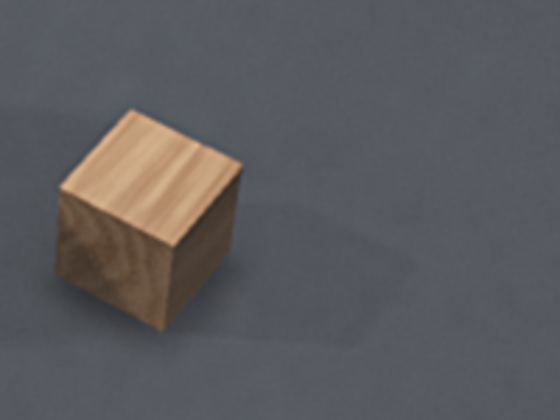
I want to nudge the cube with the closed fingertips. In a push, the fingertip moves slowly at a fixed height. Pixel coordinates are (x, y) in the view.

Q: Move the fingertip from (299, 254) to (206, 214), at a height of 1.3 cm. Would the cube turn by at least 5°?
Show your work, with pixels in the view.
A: In the view, it goes mostly left.
The center of mass is at (147, 220). Projected to the push's height, it's at (146, 224).
The push's line passes above the center of mass.
Pushing left, above the center of mass, turns it counterclockwise.
Answer: Yes.
